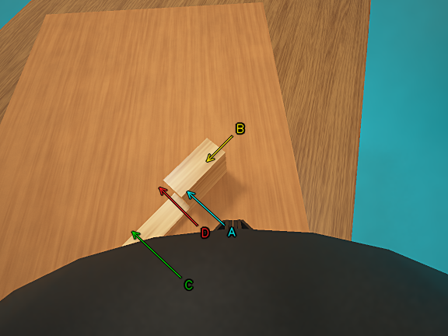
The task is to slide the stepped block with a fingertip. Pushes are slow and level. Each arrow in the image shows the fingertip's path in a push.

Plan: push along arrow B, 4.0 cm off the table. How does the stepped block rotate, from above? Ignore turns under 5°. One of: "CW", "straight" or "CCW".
straight
